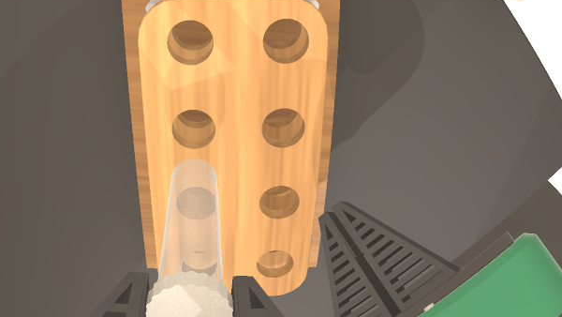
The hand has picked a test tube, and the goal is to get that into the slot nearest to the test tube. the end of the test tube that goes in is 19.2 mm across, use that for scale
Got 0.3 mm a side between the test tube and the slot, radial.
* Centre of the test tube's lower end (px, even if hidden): (194, 178)
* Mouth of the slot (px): (193, 129)
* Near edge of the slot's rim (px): (195, 109)
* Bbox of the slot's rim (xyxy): [171, 109, 215, 148]
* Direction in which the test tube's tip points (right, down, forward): [0.03, -0.24, 0.97]
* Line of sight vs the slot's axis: 26°
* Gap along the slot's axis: 20 mm
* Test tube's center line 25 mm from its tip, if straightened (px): (190, 212)
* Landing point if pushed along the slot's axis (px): (196, 154)

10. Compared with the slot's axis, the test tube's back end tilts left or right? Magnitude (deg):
2° right

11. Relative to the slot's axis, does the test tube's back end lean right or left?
Right

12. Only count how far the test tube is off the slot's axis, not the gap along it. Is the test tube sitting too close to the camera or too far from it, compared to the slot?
Too far

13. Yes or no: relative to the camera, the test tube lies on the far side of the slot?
Yes

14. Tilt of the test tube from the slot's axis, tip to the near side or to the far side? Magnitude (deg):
6° to the far side
